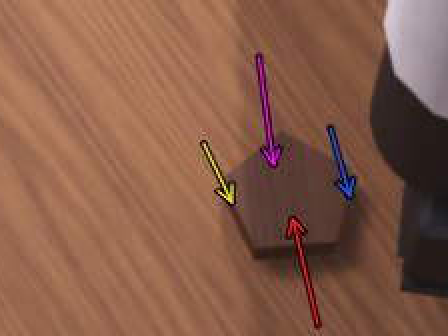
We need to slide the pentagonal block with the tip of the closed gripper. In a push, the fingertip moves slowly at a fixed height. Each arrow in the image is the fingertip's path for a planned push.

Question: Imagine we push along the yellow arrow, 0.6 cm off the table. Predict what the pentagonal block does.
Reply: It slides, and turns counterclockwise by about 25° (seen from above).
